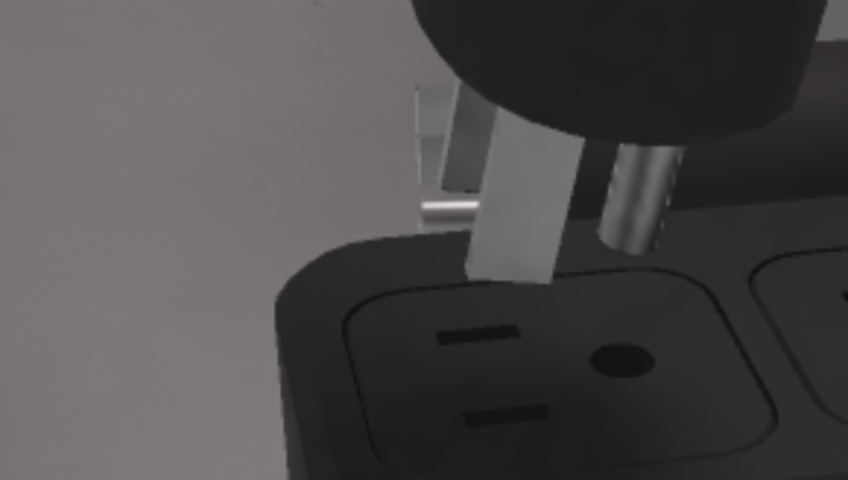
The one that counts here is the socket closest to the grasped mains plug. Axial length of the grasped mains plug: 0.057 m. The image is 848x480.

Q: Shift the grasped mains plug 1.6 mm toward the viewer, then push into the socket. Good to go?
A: Not yet. That move goes the wrong way. Swing the grasped mains plug's back end 10.8° to the left and 2.2° away from the viewer, pivoting on its tip. Move the grasped mains plug 1.6 mm away from the viewer. Then push it straight in.
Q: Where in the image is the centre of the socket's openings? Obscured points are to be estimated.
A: (553, 367)
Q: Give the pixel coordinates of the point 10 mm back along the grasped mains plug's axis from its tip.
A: (582, 121)
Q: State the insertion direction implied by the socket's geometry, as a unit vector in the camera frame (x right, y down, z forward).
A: [0.00, 0.75, 0.66]
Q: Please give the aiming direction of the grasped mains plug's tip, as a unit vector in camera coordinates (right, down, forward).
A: [-0.19, 0.71, 0.68]
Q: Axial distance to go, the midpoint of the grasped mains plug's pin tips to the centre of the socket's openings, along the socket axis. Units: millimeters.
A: 12.6 mm
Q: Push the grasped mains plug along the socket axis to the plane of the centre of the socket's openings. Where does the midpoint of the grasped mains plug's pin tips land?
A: (551, 378)
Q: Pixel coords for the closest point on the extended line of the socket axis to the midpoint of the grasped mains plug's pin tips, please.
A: (556, 228)
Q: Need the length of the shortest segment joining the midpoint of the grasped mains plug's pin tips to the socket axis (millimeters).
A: 1.6
